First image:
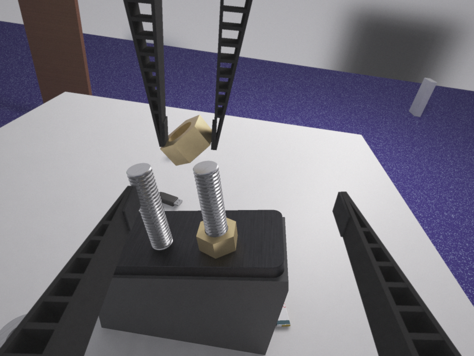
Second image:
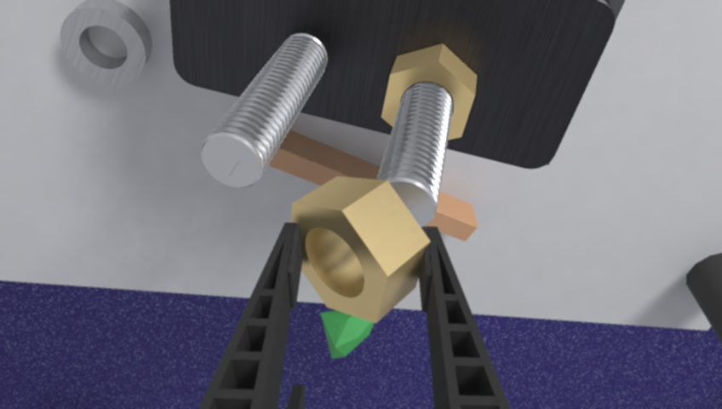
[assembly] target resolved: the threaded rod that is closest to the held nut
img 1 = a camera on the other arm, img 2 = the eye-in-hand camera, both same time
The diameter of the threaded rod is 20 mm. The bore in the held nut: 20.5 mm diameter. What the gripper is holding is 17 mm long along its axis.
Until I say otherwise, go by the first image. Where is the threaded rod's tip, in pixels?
x=205, y=166
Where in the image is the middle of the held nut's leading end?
x=195, y=149
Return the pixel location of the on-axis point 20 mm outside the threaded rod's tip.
x=201, y=142
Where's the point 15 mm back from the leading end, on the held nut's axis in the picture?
x=181, y=133
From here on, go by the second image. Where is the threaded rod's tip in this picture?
x=403, y=206
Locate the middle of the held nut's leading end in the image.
x=376, y=231
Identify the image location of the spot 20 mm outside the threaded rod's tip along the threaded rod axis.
x=392, y=252
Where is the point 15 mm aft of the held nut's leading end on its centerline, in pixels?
x=339, y=259
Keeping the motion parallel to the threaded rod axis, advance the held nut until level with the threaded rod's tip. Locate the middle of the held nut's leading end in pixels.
x=385, y=199
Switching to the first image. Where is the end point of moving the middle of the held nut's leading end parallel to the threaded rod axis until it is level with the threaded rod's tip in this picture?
x=198, y=166
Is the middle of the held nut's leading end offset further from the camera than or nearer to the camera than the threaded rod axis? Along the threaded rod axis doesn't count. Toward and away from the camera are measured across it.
Further
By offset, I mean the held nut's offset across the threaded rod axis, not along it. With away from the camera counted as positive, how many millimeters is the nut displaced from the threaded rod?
2 mm
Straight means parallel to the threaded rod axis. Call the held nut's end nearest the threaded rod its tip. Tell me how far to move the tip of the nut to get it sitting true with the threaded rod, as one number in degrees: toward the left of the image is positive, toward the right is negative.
29°
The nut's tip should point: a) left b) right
a
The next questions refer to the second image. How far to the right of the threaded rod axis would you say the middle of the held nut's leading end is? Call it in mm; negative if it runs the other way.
-5
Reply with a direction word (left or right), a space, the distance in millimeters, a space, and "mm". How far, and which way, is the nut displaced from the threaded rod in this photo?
left 5 mm
